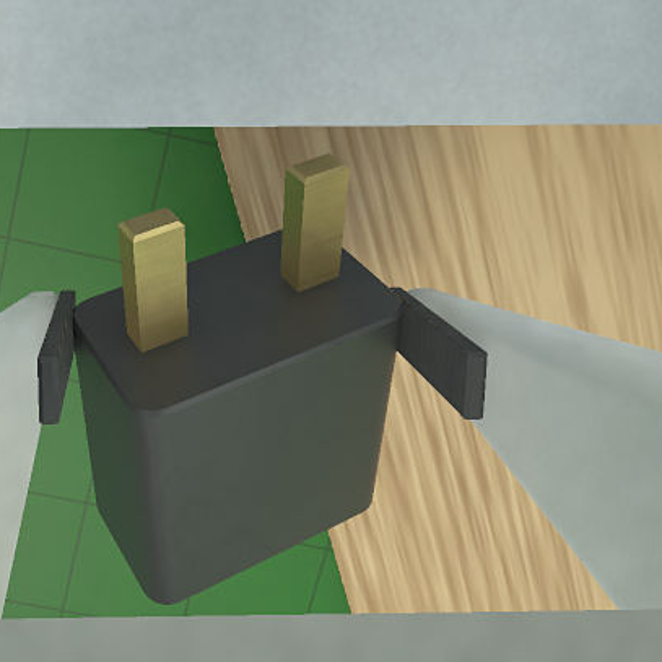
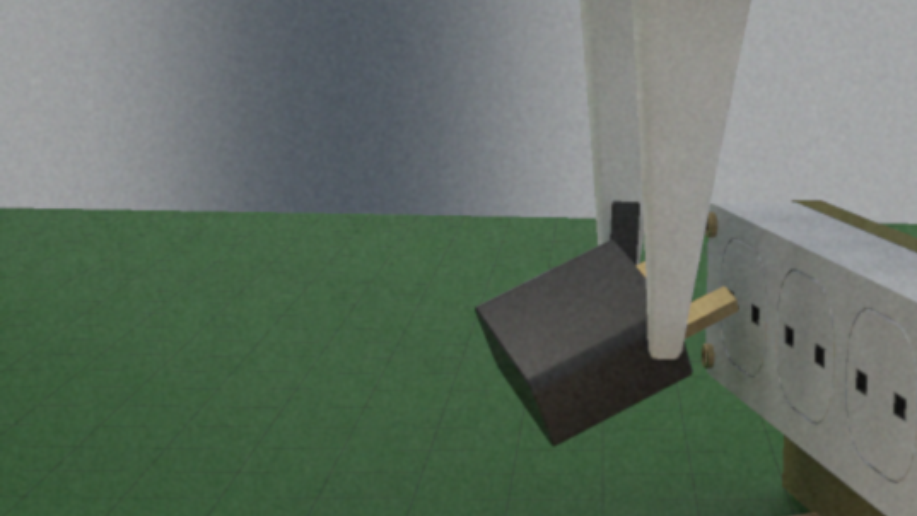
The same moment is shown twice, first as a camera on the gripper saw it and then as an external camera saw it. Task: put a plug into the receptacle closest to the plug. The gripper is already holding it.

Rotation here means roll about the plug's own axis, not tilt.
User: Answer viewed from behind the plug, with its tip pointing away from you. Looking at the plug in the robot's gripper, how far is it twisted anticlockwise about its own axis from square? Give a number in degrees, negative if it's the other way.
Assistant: -26
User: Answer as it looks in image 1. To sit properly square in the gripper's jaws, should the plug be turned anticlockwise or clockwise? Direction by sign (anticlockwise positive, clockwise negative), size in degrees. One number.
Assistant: -26
